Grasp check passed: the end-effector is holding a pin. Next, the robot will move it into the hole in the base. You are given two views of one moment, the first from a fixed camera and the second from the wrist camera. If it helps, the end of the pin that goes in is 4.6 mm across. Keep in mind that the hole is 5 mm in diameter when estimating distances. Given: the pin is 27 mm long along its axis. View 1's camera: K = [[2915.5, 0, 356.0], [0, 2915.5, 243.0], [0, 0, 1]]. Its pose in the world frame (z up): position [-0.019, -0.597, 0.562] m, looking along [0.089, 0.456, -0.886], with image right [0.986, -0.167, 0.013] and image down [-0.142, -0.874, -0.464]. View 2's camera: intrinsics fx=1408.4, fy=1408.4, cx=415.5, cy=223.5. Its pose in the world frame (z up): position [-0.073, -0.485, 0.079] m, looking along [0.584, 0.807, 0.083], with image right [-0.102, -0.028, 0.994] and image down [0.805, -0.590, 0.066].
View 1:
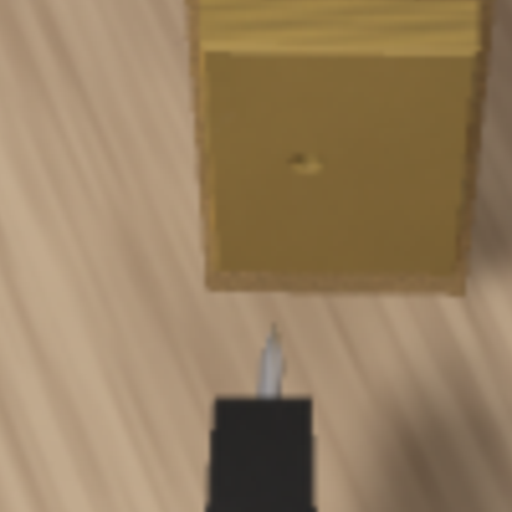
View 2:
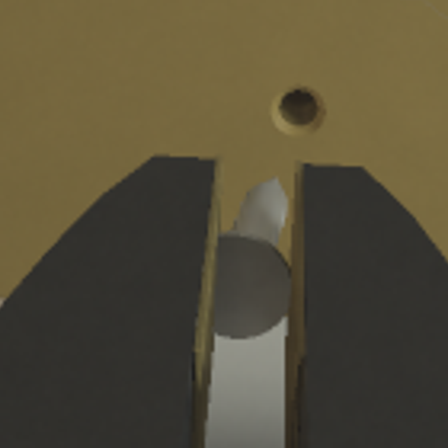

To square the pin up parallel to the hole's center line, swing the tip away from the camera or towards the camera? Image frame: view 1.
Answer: away

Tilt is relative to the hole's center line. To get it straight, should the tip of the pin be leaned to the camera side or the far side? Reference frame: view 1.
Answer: Lean it 5.2° to the far side.

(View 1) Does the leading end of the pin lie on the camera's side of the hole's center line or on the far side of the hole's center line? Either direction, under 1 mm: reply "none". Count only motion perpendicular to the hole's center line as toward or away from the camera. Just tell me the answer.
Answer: far side

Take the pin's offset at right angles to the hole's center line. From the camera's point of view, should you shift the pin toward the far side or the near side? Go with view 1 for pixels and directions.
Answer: The near side
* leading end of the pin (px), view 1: (274, 326)
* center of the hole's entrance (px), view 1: (305, 163)
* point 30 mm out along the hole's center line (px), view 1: (302, 304)
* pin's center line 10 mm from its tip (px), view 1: (270, 377)
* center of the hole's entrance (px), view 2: (298, 111)
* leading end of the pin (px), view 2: (274, 180)
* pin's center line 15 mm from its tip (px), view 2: (254, 236)
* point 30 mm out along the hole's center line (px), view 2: (290, 211)
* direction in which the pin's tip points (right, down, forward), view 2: [0.04, -0.38, 0.92]
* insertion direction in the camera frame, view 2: [-0.05, -0.44, 0.90]
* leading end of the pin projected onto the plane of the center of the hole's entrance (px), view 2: (286, 72)
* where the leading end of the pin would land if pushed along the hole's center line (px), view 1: (278, 167)
